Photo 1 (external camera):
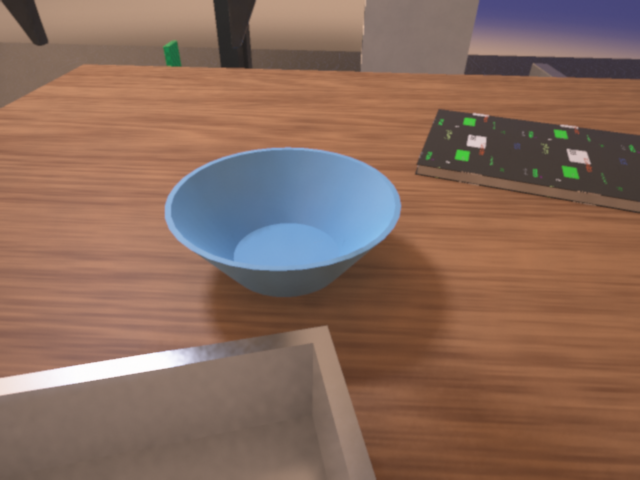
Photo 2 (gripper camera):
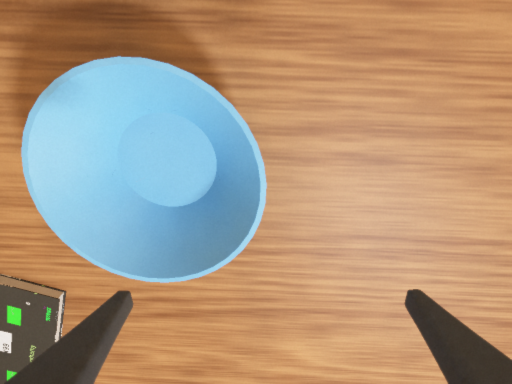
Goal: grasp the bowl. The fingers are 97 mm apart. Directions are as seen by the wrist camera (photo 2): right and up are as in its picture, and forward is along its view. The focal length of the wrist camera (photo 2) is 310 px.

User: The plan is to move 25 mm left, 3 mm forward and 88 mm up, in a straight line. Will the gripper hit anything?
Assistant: No

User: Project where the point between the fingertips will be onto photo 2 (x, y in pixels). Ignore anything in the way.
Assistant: [197, 52]
